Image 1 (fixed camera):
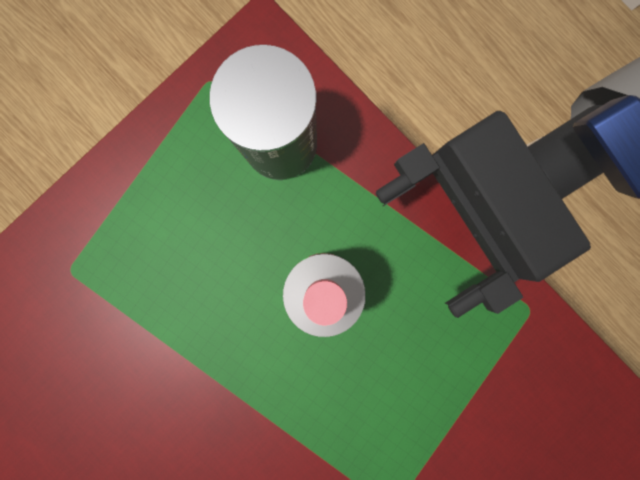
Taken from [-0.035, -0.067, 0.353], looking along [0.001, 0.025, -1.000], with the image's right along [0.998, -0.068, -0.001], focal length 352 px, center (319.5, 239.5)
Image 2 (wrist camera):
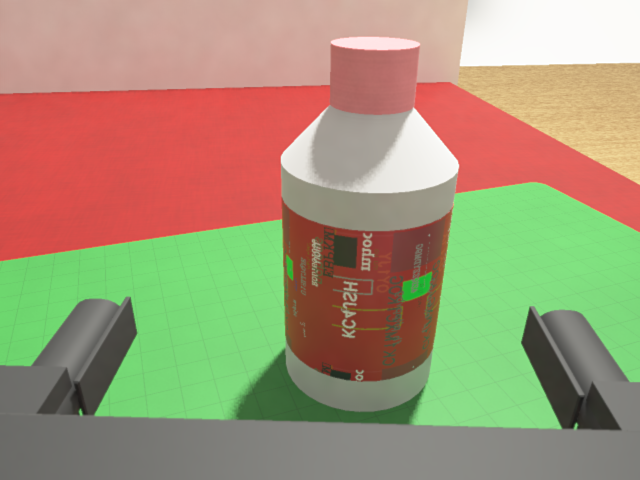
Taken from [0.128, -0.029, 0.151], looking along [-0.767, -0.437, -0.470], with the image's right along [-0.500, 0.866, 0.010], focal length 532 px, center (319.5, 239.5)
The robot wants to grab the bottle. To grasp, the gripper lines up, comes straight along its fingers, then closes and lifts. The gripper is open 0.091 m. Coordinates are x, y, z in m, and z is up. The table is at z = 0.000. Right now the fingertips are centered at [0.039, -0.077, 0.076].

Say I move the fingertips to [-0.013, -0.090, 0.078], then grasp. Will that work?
No.

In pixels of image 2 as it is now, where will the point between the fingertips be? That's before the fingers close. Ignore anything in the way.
[374, 217]

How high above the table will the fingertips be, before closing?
0.078 m
